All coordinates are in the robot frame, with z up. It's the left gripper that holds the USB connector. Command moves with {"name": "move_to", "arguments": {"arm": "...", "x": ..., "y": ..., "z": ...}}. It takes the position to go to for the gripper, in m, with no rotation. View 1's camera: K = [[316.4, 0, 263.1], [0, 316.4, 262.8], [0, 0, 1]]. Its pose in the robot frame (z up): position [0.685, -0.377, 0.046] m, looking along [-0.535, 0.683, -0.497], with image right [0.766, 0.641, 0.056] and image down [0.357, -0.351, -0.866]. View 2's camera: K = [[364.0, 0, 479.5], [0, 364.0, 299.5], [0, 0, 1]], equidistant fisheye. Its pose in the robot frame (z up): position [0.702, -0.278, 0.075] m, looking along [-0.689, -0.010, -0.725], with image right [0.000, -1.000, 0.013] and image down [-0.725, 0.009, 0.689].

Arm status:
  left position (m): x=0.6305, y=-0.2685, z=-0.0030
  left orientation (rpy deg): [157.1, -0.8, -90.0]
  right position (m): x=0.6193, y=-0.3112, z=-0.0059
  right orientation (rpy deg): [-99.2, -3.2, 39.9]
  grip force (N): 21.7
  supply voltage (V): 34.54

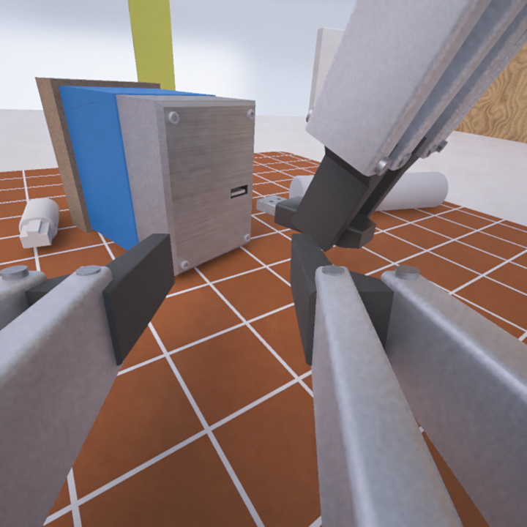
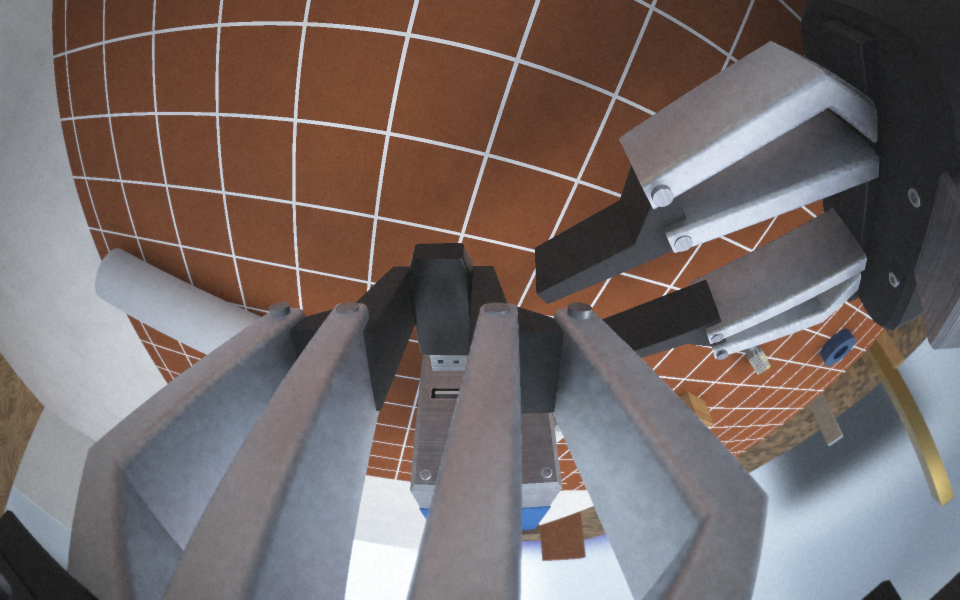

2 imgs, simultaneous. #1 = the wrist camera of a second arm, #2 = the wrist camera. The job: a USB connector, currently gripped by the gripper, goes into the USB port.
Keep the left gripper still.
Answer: {"name": "move_to", "arguments": {"arm": "left", "x": 0.6305, "y": -0.2685, "z": -0.0030}}

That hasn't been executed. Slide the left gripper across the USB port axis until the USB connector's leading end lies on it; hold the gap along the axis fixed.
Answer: {"name": "move_to", "arguments": {"arm": "left", "x": 0.6305, "y": -0.2662, "z": -0.0030}}
